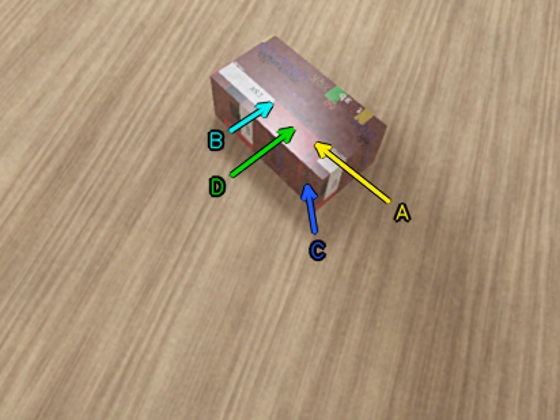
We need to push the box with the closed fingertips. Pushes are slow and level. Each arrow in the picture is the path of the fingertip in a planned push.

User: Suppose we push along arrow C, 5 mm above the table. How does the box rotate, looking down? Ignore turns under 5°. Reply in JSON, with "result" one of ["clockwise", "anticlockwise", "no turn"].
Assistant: {"result": "anticlockwise"}
